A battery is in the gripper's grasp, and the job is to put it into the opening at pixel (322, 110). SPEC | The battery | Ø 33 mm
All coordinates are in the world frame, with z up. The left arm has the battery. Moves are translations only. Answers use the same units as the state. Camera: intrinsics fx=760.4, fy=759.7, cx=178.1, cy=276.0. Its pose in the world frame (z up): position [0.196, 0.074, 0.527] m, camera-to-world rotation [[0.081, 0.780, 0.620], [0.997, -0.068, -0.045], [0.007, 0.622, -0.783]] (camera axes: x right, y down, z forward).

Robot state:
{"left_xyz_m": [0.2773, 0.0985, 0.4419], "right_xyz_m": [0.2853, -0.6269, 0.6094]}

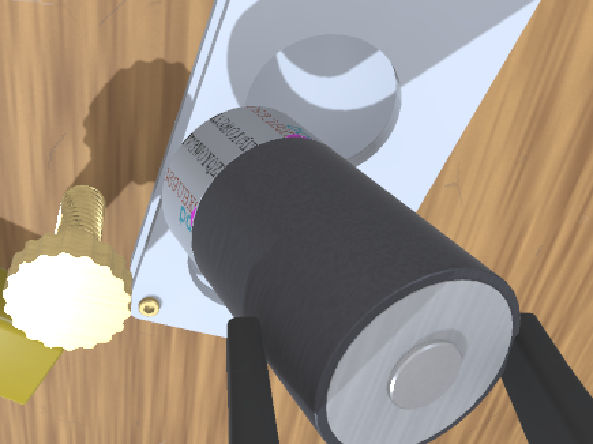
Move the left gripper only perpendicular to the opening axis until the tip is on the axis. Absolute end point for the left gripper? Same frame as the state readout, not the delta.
[0.2731, 0.1183, 0.4419]
